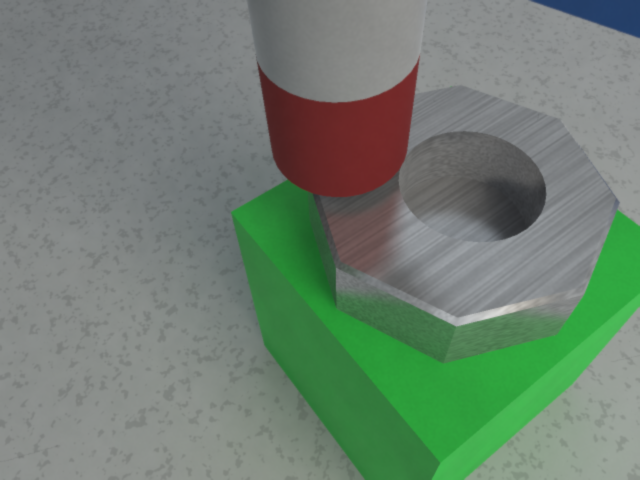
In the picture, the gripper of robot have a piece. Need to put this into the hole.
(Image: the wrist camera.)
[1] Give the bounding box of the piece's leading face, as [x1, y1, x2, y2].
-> [271, 94, 407, 198]

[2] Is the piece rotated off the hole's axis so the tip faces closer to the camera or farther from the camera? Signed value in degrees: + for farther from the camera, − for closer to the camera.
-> 3.4

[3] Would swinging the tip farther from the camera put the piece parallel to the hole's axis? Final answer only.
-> no

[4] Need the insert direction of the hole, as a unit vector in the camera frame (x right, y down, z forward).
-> [0.03, 0.58, 0.81]

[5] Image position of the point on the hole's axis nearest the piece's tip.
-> (474, 171)

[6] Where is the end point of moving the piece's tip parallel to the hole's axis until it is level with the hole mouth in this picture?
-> (339, 154)

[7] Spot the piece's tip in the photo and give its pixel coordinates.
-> (339, 143)

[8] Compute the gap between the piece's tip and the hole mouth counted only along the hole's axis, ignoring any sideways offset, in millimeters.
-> 4.1 mm

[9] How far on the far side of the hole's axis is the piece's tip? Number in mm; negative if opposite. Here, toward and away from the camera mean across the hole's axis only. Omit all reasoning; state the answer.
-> 4.3

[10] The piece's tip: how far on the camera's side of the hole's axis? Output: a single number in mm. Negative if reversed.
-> -4.3

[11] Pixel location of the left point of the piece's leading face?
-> (273, 135)
